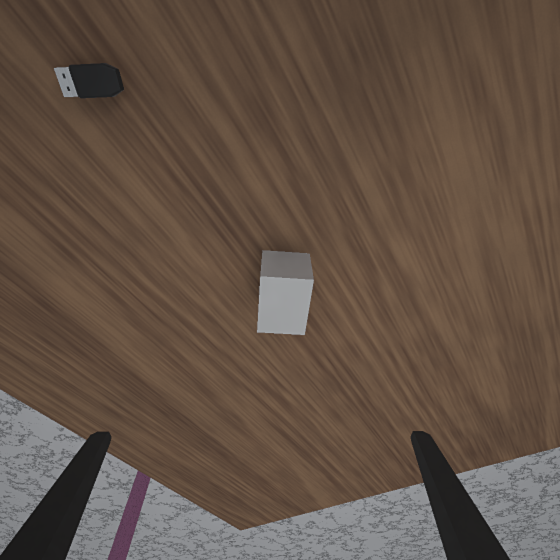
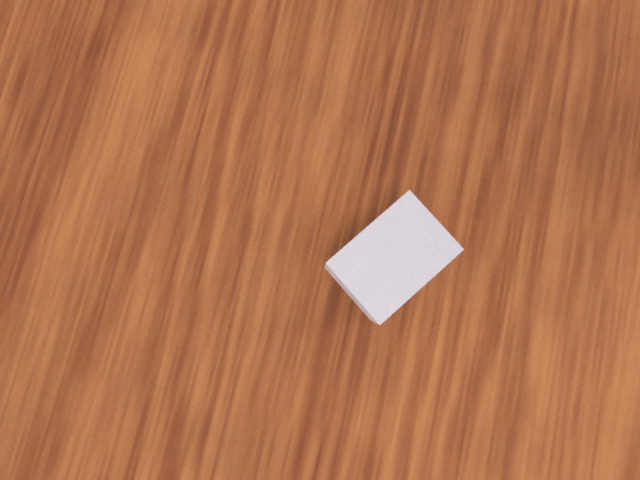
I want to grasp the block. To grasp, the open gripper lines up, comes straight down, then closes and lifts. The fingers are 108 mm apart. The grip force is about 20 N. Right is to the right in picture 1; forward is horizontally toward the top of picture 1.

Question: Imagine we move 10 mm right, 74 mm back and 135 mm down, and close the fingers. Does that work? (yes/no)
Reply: no

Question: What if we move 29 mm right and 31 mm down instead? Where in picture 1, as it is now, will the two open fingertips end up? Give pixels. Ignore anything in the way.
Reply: (207, 366) and (454, 366)

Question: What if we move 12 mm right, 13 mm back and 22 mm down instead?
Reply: (167, 402) and (414, 402)
